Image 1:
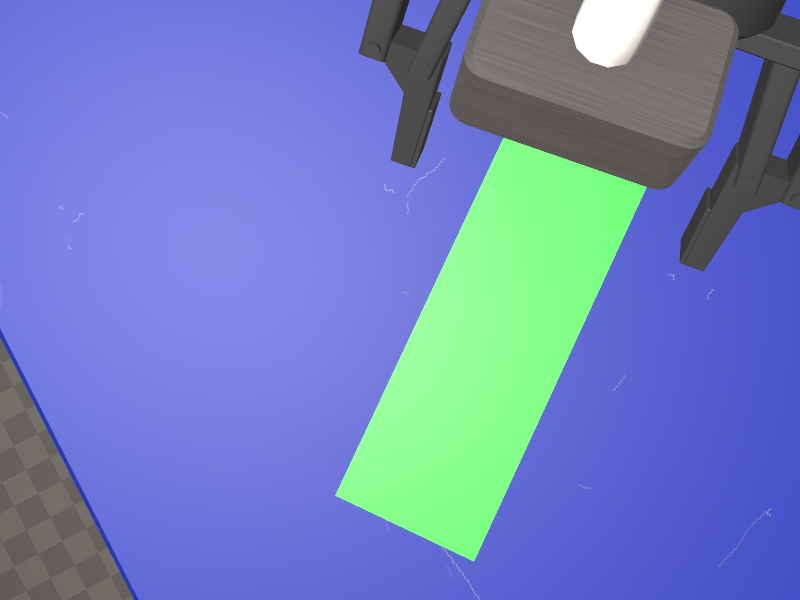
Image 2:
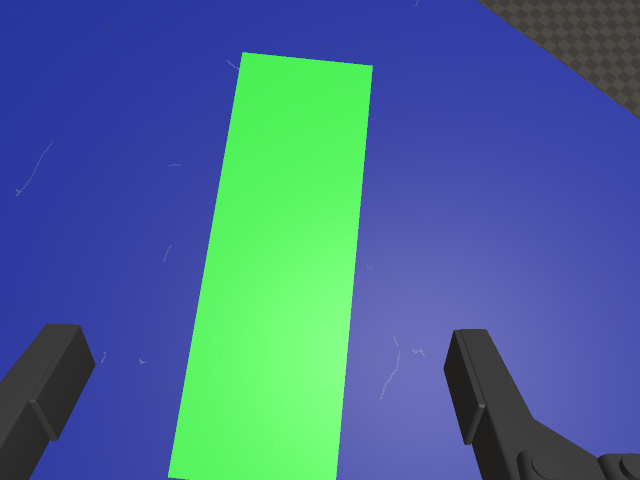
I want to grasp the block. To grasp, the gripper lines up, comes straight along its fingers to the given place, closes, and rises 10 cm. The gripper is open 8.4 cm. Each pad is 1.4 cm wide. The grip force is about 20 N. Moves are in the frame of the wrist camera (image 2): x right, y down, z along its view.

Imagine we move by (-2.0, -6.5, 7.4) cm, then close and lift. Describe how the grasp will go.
A finger hits the block on the way in.

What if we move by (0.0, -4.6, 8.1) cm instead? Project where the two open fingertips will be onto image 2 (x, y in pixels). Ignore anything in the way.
(189, 187) and (392, 191)

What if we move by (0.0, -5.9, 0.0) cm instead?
(88, 92) and (447, 99)

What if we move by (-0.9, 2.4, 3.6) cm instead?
(117, 396) and (385, 399)
